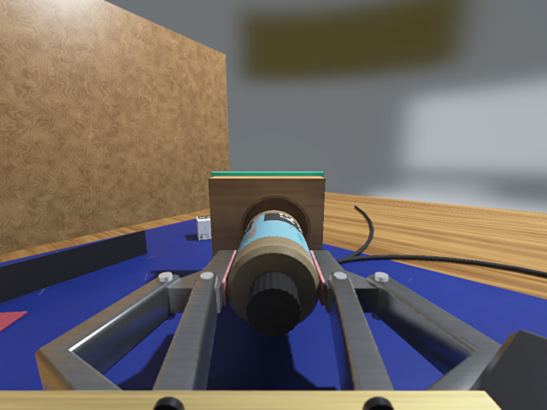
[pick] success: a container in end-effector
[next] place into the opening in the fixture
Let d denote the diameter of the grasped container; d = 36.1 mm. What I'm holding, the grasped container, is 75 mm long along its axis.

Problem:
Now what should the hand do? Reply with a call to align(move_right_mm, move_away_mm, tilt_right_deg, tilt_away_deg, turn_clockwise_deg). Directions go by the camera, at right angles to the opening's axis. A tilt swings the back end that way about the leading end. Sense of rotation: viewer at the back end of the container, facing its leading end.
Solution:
align(1.2, -0.9, 0, 0, 0)
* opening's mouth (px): (275, 230)
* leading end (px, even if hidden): (273, 237)
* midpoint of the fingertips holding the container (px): (273, 259)
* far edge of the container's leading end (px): (273, 260)
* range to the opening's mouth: 16.3 cm
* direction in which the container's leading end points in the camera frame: [0.00, -0.20, 0.98]
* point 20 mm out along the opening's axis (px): (275, 241)
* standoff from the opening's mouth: 10.5 mm
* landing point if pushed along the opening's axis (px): (273, 232)
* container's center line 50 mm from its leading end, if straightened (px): (273, 276)
